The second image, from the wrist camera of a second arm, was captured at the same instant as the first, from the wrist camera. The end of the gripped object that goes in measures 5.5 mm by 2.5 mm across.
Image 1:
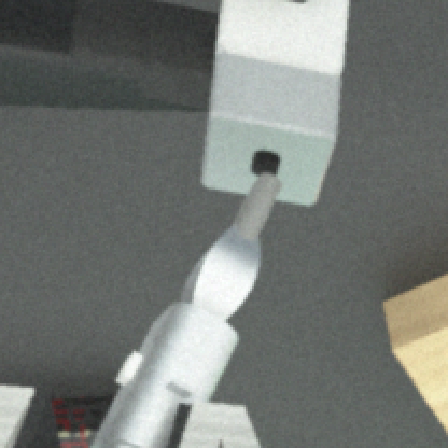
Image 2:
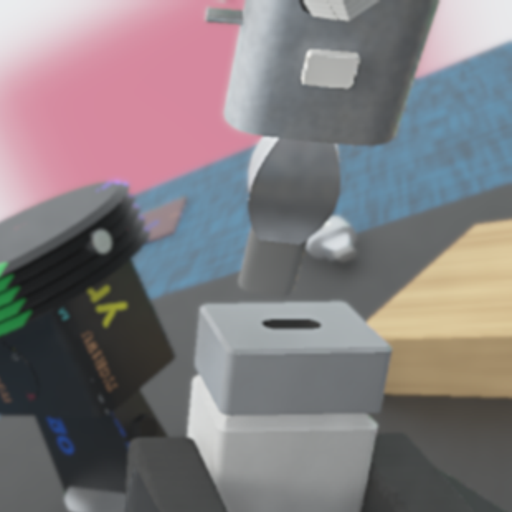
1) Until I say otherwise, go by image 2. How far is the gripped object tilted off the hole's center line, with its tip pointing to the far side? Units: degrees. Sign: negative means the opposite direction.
+17

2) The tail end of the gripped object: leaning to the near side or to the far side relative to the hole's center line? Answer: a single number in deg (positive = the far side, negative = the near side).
-17

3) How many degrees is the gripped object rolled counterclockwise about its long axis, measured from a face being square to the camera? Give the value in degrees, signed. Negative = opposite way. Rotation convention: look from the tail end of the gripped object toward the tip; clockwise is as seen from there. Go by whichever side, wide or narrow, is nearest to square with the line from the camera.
+8

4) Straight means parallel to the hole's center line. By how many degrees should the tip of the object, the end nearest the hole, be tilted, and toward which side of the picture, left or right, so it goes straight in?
6° to the right

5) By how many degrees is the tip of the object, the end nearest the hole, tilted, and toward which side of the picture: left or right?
6° to the left

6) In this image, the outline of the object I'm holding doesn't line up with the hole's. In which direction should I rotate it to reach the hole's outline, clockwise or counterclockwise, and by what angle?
Counterclockwise, 13°.

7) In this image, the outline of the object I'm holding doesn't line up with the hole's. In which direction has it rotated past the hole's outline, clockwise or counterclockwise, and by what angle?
Clockwise, 13°.

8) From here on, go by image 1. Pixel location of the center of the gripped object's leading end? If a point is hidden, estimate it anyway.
x=267, y=185

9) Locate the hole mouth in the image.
x=265, y=164

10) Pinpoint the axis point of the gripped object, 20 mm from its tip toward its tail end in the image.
x=187, y=346

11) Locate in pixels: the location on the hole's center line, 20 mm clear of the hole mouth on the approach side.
x=247, y=337

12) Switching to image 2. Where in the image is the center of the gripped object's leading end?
x=265, y=287

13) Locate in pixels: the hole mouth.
x=291, y=324

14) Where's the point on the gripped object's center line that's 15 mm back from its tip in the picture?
x=299, y=155

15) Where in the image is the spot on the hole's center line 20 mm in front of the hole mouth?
x=319, y=125

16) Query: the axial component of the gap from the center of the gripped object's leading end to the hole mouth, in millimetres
4

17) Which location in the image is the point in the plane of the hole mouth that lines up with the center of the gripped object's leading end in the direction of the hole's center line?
x=261, y=323

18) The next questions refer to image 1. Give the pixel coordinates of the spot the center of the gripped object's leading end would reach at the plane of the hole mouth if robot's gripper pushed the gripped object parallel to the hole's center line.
x=270, y=150
